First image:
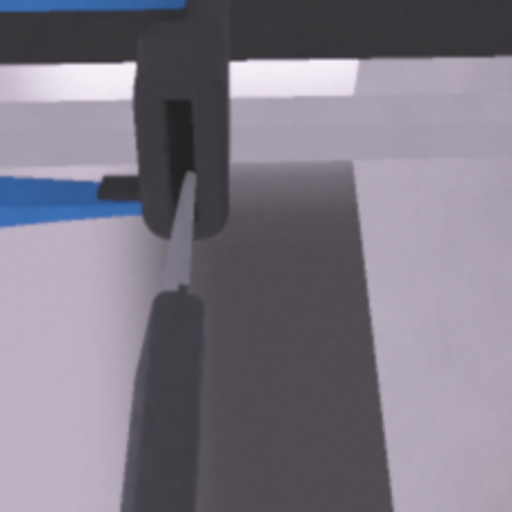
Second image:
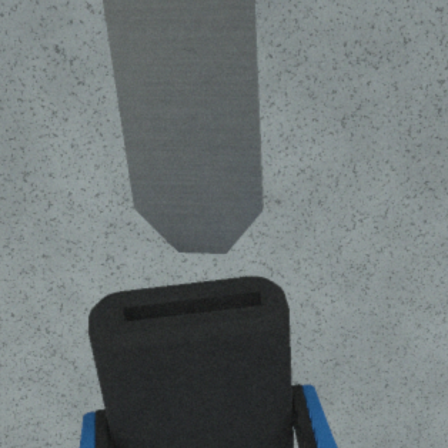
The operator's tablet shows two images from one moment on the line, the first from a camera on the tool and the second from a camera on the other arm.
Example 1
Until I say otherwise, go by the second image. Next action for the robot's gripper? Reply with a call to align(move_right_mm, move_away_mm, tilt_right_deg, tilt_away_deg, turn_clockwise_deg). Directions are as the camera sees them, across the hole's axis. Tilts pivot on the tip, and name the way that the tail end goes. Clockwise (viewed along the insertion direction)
align(-2.6, 0.0, -1, 0, -16)
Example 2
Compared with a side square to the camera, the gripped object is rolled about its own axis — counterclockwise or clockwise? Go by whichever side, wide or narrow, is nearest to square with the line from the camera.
Clockwise
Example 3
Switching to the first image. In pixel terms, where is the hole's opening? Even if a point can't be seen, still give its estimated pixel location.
(182, 165)
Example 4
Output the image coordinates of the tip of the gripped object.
(180, 203)
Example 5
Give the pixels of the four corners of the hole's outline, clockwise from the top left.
(164, 102), (191, 101), (198, 224), (172, 224)
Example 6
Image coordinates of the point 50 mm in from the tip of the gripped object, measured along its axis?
(168, 363)
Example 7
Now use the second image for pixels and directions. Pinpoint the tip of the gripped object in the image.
(202, 252)
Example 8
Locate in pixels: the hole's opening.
(192, 303)
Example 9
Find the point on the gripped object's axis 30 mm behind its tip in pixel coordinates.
(184, 64)
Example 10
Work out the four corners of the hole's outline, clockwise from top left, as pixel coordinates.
(123, 304), (260, 287), (263, 302), (123, 319)
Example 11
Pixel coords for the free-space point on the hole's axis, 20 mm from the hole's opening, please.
(179, 195)
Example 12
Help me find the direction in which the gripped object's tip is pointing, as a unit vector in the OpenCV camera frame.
[0.05, 0.78, 0.63]
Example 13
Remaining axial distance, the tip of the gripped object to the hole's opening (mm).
10 mm
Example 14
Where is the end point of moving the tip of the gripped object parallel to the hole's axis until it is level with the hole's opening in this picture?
(208, 301)
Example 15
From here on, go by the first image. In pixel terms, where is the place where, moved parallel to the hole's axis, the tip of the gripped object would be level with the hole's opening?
(182, 178)
